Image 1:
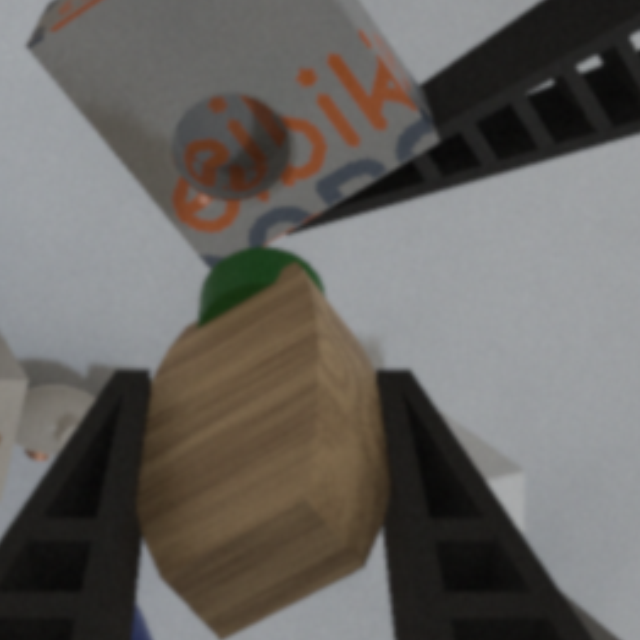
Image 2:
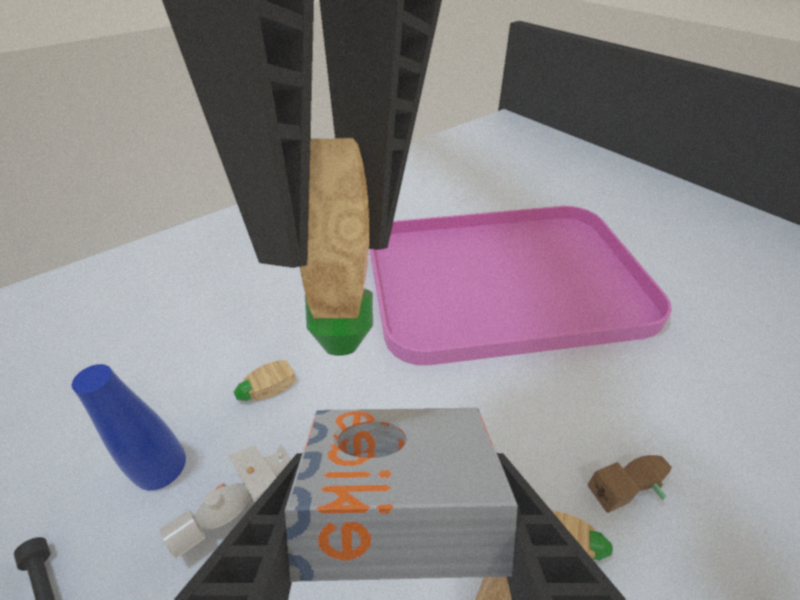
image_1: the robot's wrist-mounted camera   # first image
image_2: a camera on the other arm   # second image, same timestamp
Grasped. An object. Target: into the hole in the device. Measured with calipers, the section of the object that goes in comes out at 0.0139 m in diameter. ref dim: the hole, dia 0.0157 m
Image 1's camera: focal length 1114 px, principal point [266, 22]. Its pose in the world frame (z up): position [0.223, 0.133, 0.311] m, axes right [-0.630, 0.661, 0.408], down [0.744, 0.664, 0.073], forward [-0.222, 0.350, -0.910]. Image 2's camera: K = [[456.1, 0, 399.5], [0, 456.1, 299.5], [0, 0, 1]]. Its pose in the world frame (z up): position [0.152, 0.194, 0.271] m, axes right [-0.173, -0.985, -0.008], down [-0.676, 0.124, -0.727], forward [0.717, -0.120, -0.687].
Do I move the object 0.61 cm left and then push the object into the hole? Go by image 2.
No. That move goes the wrong way. Move the object 0.61 cm right. Then guide it straight in.
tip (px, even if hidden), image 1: [262, 272]
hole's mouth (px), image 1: [230, 151]
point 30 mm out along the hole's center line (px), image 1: [223, 284]
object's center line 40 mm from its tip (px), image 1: [262, 552]
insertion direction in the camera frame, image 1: [0.00, -0.36, 0.93]
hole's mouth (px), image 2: [371, 435]
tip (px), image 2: [341, 350]
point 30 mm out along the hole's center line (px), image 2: [369, 307]
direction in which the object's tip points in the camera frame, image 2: [0.00, 0.97, 0.25]
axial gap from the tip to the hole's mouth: 2.09 cm
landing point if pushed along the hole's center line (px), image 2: [344, 438]
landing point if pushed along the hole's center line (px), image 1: [262, 182]
